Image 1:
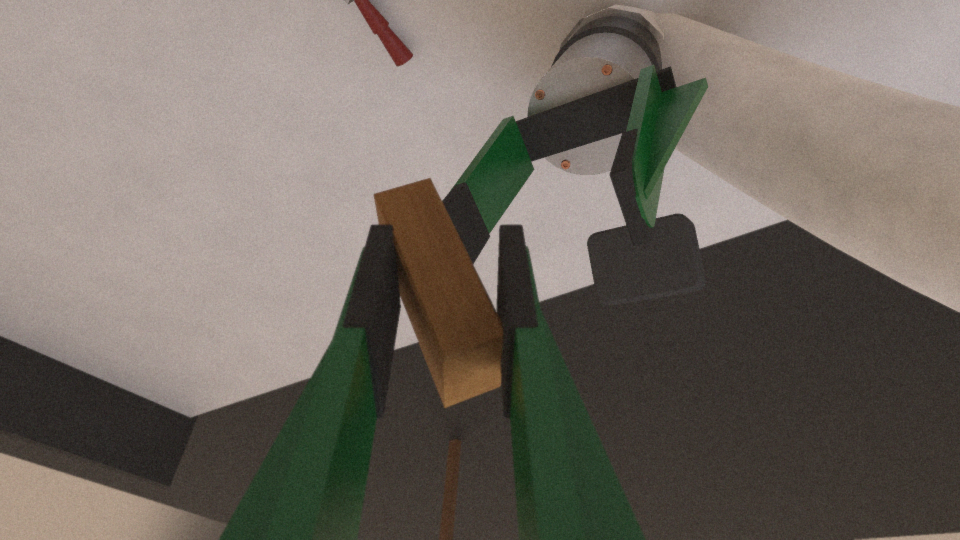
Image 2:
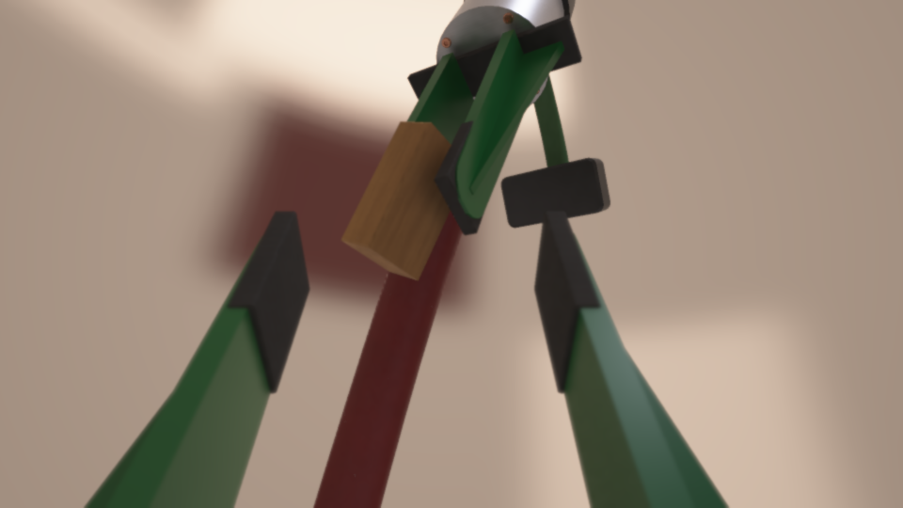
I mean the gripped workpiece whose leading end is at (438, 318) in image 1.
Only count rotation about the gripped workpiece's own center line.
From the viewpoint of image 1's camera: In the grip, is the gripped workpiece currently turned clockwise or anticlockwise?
anticlockwise
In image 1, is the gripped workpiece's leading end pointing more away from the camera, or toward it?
away
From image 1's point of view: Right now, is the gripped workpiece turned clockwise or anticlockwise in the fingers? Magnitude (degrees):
anticlockwise, 22.4 deg
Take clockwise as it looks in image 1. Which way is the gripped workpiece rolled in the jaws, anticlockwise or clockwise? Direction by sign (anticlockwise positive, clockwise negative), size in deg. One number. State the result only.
22.4
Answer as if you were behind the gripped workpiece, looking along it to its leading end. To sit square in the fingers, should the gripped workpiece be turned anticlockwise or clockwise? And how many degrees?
clockwise, 22.4 deg
